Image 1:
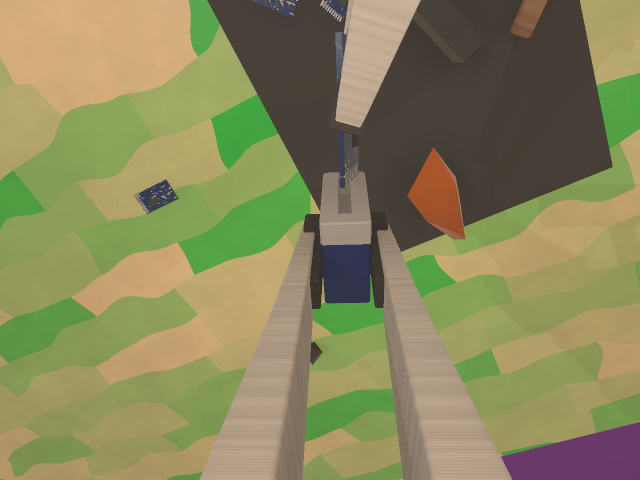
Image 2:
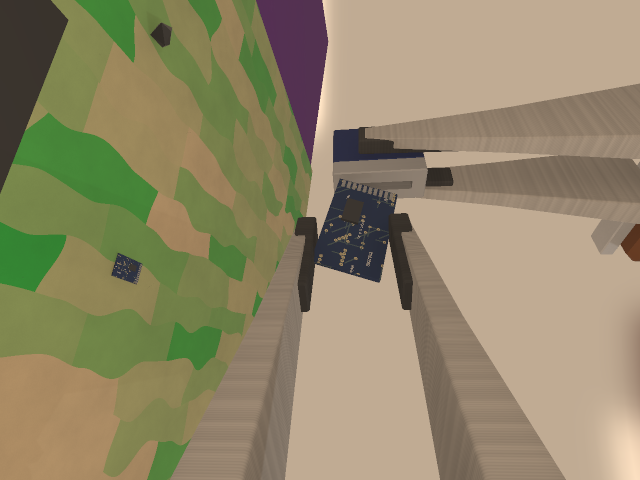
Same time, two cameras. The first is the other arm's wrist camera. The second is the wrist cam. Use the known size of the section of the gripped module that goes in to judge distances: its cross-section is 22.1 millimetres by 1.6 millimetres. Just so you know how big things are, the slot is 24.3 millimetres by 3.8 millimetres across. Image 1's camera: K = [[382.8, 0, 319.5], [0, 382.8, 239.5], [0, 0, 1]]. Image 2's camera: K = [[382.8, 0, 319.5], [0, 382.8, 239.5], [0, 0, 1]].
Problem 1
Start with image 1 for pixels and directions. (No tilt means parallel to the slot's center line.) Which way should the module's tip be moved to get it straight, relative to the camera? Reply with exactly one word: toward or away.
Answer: away
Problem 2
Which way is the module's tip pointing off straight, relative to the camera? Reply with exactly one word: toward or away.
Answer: toward
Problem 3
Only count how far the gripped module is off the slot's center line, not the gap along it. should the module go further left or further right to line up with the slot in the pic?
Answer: further left
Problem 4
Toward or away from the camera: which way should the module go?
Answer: Toward the camera
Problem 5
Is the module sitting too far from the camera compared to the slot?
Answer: Yes
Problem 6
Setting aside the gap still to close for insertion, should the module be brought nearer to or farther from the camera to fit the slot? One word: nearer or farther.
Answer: nearer
